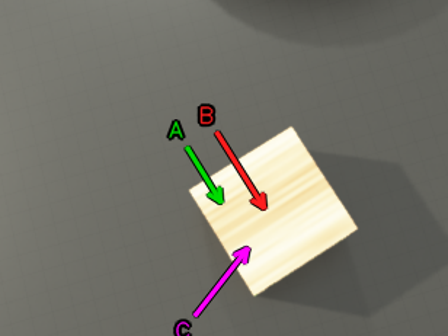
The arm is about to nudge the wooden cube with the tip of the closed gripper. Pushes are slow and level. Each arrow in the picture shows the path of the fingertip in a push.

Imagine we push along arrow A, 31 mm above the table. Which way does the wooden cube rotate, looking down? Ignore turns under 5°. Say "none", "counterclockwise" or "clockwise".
counterclockwise

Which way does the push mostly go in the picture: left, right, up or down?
down
